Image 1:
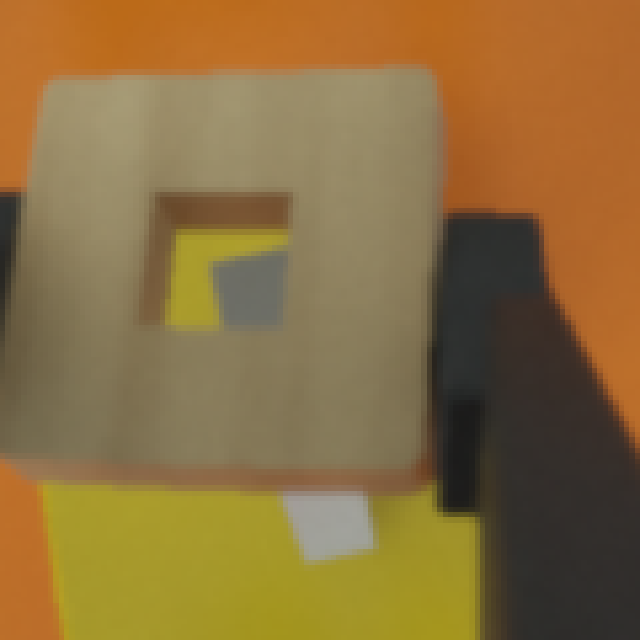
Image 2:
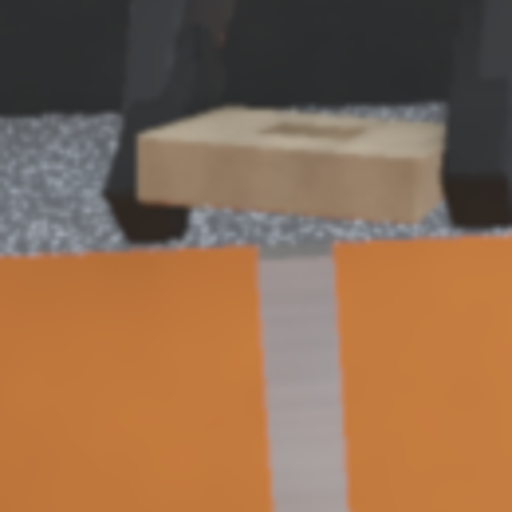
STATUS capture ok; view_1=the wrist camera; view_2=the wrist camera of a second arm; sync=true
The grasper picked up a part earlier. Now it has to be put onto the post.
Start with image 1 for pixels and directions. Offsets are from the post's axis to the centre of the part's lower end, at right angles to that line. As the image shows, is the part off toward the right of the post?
No
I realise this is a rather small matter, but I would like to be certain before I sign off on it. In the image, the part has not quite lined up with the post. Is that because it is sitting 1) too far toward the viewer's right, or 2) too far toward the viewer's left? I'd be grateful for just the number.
2
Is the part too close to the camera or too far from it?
Too close
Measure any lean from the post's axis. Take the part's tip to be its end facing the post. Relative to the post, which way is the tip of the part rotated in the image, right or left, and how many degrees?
Right, 5 degrees
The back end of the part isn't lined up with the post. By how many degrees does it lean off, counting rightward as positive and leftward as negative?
-5°
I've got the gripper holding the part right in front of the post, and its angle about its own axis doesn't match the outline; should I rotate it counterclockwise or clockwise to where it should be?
Rotate it 16° counterclockwise.
